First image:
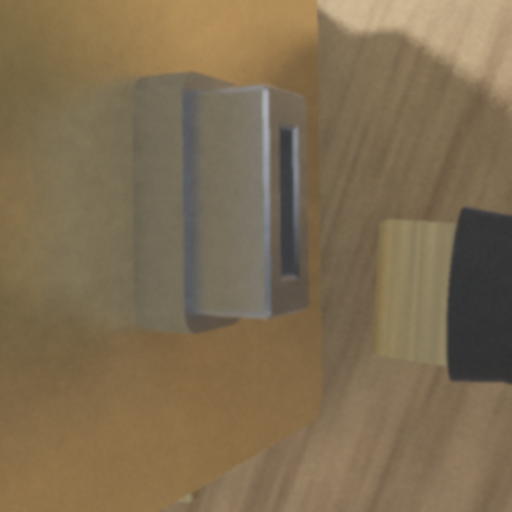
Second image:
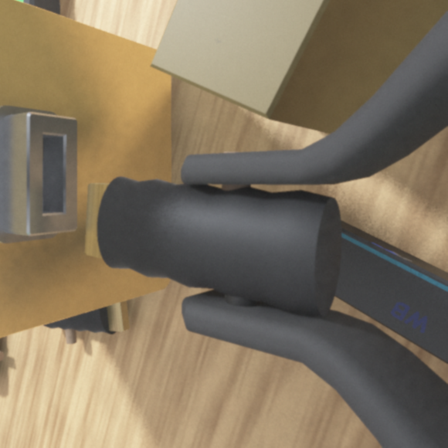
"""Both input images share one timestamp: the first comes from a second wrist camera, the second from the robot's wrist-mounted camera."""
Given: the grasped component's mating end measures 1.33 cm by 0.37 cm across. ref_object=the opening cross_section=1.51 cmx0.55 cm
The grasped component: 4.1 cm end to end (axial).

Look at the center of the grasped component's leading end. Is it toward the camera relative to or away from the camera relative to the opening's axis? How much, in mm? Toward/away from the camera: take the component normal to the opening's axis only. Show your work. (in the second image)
The second image: tip at [92, 218], opening at [54, 174]
The first image: tip at [379, 286], opening at [289, 202]
Let g be the gap along the axis, d the offset away from the second image's camera, and s the offset downward in the second image
s ≈ 8.2 mm
In the second image it looks 7.0 mm out along the axis: 0.69 g + 0.73 d - 0.05 s = 7.0
In the first image it looks 7.7 mm out along the axis: 0.96 g + 0.27 d - 0.02 s = 7.7
Solving: g = 7.3 mm, d = 3.3 mm
So: away, 3.3 mm

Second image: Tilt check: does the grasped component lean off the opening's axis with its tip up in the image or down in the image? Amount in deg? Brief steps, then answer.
Tip at [92, 218]
30 mm back along its center line: [247, 243]
If it were straight, that would be at [247, 229]
The difference has a component of 13.5 px down in the image
At about 6.99 px/mm, that's 13.5 / 6.99 = 1.9 mm
Its rear end leans asin(1.9 / 30) = 4° that way, so its tip points up in the image
So: up, 4°

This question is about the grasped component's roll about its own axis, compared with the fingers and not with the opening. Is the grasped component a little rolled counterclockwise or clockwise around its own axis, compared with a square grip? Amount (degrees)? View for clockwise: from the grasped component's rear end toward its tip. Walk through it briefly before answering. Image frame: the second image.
Across its tip, its midline runs from [90, 251] to [94, 184]
Square in the fingers, that would run from [91, 251] to [94, 184]
So it's rolled about 0°
So: 0°
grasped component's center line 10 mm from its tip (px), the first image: [508, 299]
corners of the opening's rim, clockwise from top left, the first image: [280, 126], [296, 129], [298, 275], [282, 277]
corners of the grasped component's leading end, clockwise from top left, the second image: [87, 184], [100, 184], [97, 250], [84, 252]
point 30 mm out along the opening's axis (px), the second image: [191, 172]
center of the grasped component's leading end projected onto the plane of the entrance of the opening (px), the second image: [65, 216]
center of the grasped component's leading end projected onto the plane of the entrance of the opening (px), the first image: [299, 282]

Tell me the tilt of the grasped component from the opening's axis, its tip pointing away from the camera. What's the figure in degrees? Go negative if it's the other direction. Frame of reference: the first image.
0
